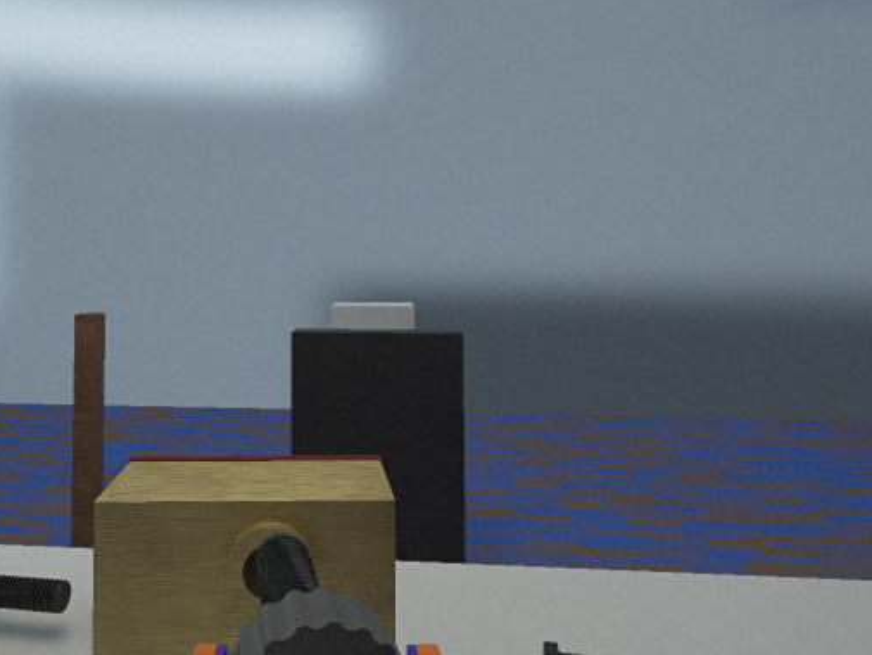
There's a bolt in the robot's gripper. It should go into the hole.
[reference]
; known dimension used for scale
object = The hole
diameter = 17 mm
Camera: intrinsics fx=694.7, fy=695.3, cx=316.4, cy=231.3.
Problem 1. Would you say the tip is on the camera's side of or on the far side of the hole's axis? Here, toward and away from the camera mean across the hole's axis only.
Camera's side
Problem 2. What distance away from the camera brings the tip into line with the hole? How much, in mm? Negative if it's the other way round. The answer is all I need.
13
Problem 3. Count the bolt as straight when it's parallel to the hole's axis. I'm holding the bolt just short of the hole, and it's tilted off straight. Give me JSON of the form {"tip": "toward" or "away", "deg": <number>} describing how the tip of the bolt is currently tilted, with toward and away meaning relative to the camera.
{"tip": "toward", "deg": 1.7}
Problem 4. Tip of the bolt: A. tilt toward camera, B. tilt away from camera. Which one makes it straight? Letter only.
B
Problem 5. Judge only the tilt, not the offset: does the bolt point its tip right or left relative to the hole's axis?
Left
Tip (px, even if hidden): (281, 558)
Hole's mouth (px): (269, 572)
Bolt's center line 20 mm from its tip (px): (290, 594)
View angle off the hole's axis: 23.6°
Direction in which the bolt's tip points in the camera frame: [-0.17, 0.00, 0.99]
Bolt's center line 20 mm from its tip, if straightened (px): (279, 591)
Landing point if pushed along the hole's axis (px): (284, 532)
